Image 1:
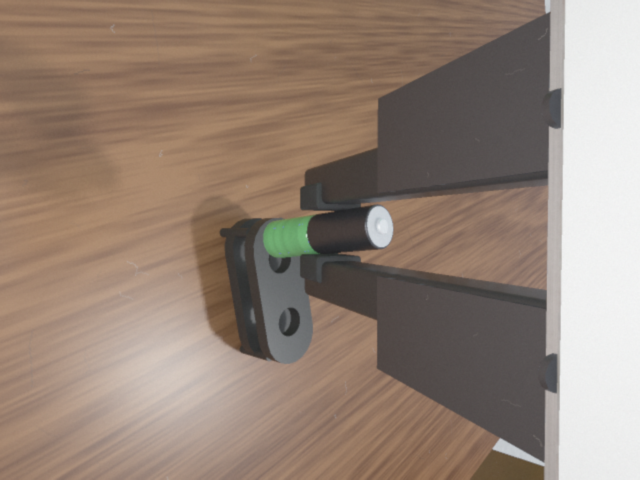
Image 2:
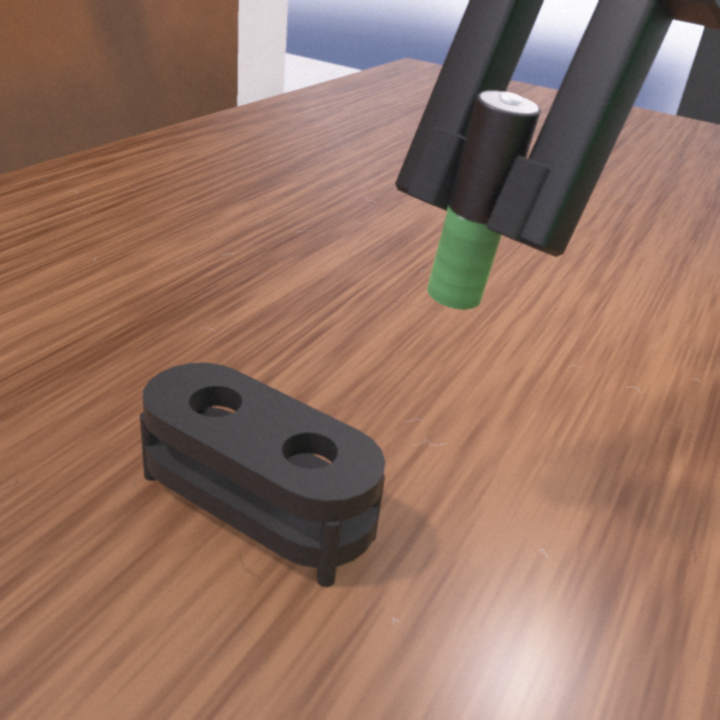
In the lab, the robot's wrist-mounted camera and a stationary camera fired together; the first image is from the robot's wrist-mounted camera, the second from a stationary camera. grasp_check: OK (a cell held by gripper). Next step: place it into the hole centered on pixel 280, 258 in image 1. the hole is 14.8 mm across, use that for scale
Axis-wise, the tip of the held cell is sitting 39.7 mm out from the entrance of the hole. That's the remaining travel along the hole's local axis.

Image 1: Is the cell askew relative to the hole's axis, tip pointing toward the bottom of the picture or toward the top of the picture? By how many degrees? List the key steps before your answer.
Tip at (277, 239)
50 mm back along its center line: (380, 226)
If it were straight, that would be at (381, 242)
The difference has a component of 15.5 px toward the top of the picture
At about 3.18 px/mm, that's 15.5 / 3.18 = 4.9 mm
Its rear end leans asin(4.9 / 50) = 6° that way, so its tip points toward the bottom of the picture
Answer: down, 6°
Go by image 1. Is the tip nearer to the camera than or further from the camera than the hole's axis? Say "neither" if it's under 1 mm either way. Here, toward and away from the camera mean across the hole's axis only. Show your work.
Image 1: tip at (277, 239), hole at (280, 258)
Image 2: tip at (453, 295), hole at (310, 450)
Let g be the gap along the axis, d the offset away from image 1's camera, and s the offset downward in image 1
s ≈ -8.4 mm
In image 1 it looks -1.7 mm out along the axis: 0.66 g + 0.75 d + 0.02 s = -1.7
In image 2 it looks 42.0 mm out along the axis: 0.77 g - 0.42 d + 0.48 s = 42.0
Solving: g = 39.6 mm, d = -36.9 mm
Answer: nearer
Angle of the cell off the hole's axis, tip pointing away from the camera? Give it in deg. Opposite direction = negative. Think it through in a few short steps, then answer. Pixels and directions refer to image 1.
If it were straight, the cell would be seen about 41° from end-on
It's seen about 41° from end-on
Its rear end leans 41 - 41 = 0°
Answer: 0
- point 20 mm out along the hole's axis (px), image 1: (308, 260)
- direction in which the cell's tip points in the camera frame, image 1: [-0.71, 0.08, 0.70]
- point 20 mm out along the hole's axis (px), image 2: (315, 387)
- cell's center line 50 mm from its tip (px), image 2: (509, 101)
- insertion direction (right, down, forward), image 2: [-0.10, 0.84, 0.54]
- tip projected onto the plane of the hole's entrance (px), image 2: (430, 418)
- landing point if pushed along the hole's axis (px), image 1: (218, 237)
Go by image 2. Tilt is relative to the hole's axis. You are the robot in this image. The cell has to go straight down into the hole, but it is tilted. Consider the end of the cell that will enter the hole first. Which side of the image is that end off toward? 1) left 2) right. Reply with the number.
1
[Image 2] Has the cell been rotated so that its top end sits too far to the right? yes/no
yes
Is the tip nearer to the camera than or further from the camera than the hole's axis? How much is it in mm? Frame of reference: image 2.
further, 21.1 mm
